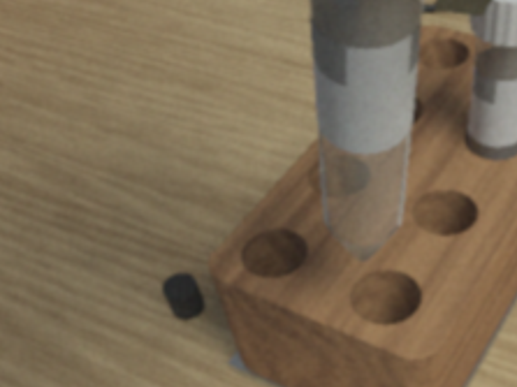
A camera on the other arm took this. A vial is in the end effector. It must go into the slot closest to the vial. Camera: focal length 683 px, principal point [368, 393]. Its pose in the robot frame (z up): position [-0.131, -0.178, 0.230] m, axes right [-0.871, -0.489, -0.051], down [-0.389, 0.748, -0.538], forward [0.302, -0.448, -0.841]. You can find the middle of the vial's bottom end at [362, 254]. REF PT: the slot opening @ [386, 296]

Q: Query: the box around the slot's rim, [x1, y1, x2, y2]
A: [350, 269, 422, 325]
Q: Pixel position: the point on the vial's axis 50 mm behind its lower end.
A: [364, 123]
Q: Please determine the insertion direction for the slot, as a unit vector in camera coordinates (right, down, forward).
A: [0.05, 0.54, 0.84]
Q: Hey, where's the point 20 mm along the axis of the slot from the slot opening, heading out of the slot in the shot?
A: [384, 252]
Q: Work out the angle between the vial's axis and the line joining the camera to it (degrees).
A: 35°
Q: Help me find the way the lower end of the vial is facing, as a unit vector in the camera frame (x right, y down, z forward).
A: [-0.02, 0.40, 0.92]
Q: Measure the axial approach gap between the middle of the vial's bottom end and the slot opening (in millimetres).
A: 25.1 mm
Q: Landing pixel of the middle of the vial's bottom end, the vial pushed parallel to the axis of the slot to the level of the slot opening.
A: [367, 309]
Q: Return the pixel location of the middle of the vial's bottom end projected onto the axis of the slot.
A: [383, 240]
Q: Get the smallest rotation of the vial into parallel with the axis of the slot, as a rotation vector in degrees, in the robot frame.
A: [6, 8, 0]
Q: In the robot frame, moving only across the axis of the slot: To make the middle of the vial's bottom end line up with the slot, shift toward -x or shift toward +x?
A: -x
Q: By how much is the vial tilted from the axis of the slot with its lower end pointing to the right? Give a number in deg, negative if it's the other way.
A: -3
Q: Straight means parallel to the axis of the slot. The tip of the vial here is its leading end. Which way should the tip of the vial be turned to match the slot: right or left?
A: Right
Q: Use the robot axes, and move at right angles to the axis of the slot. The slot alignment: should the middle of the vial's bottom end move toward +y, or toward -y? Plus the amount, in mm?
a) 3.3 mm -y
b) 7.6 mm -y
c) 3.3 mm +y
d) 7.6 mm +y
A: b
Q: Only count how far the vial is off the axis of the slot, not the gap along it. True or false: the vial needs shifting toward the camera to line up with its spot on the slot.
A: False
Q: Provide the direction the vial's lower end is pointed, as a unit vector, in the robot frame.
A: [0.14, -0.11, -0.98]
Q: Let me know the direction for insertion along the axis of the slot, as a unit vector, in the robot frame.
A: [0.00, 0.00, -1.00]
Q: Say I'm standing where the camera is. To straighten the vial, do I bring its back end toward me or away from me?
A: Away
